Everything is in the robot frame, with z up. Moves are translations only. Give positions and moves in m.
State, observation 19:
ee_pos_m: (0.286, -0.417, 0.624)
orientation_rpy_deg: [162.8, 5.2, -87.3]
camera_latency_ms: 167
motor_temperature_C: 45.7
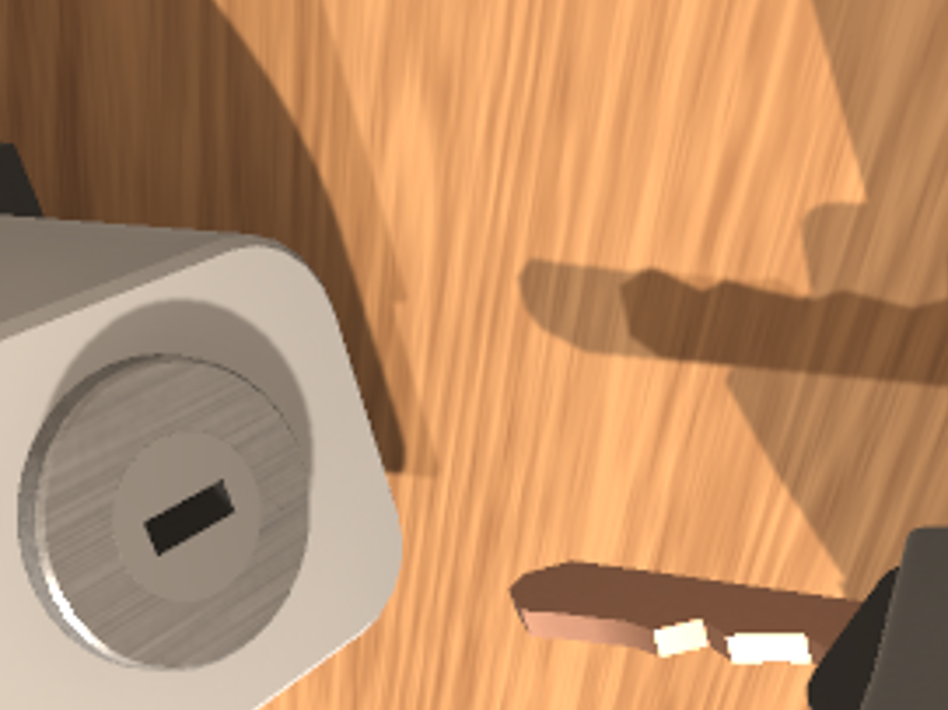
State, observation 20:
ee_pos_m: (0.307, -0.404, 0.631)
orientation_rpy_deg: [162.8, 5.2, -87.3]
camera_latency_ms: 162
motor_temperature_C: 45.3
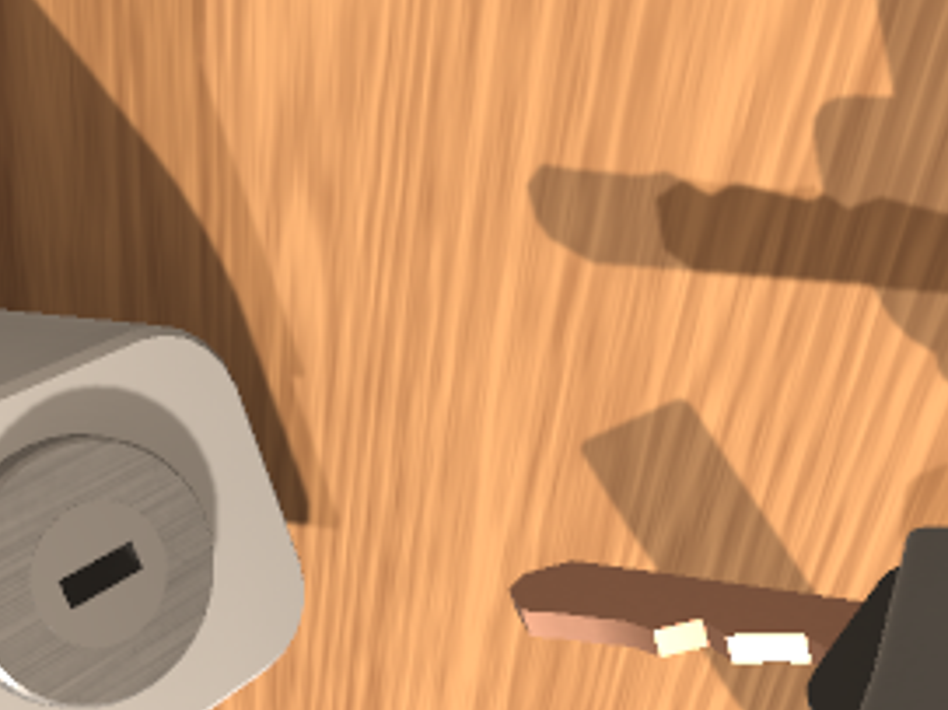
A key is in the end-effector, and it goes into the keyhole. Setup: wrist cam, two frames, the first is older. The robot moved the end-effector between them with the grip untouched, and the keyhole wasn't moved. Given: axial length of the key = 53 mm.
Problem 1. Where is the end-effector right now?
(0.307, -0.404, 0.631)
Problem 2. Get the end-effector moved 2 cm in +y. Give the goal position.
(0.307, -0.384, 0.631)
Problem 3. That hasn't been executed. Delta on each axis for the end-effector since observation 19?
(0.021, 0.013, 0.007)
